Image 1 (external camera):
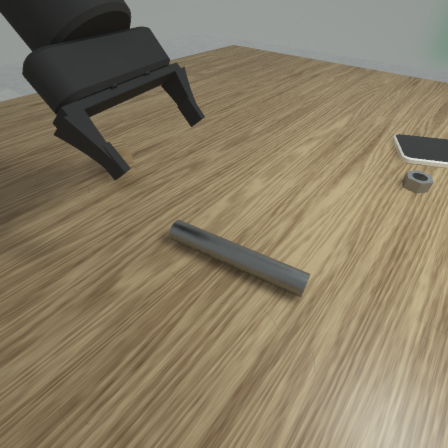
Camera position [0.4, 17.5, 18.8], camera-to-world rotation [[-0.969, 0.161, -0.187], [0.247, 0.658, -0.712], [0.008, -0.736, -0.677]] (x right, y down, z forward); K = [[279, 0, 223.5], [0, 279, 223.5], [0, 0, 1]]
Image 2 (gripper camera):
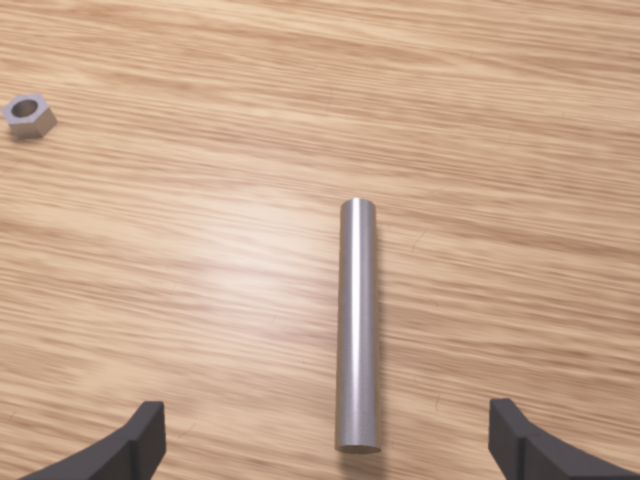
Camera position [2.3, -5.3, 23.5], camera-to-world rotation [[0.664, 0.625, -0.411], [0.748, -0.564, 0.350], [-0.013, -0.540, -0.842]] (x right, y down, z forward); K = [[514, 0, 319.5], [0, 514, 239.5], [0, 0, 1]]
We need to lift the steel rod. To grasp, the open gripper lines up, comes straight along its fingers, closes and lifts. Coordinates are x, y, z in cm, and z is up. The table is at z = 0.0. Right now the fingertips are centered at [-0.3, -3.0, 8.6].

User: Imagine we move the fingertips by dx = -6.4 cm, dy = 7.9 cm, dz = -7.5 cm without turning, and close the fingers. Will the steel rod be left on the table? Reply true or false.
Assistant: false
